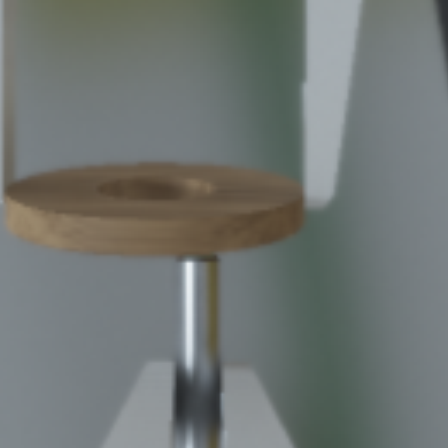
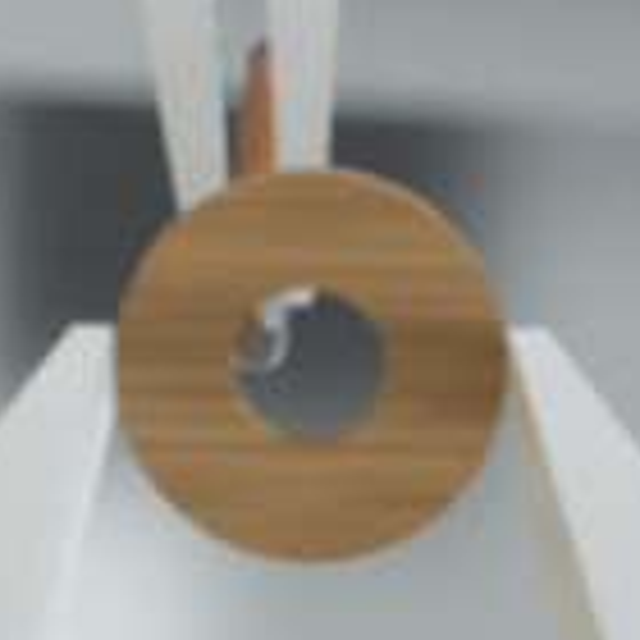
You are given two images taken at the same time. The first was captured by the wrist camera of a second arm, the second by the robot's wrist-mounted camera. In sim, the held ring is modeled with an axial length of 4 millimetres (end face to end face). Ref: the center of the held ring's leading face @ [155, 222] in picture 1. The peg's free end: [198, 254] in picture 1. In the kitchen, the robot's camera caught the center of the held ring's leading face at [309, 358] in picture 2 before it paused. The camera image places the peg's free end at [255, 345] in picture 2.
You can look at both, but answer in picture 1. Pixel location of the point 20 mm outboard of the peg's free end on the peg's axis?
[198, 97]
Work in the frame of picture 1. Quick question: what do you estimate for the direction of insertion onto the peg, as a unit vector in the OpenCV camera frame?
[0.00, 1.00, 0.04]
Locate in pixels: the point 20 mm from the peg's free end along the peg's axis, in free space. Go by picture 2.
[250, 419]
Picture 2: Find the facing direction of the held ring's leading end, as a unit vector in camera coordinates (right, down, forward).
[0.02, -0.05, 1.00]
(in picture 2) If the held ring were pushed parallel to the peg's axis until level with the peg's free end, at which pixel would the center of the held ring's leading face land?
[309, 344]
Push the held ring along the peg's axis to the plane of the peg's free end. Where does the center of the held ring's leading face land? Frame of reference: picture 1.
[155, 254]
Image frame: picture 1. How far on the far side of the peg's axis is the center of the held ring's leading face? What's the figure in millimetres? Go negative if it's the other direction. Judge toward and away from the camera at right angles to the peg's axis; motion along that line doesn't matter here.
0.3
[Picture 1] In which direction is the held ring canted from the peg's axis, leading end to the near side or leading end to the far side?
far side
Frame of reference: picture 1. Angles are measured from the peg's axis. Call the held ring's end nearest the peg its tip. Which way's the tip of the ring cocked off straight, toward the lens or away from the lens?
Away
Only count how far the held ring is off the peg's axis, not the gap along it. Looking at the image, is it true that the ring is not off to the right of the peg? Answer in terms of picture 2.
No
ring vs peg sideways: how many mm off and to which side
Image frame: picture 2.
5.4 mm, right
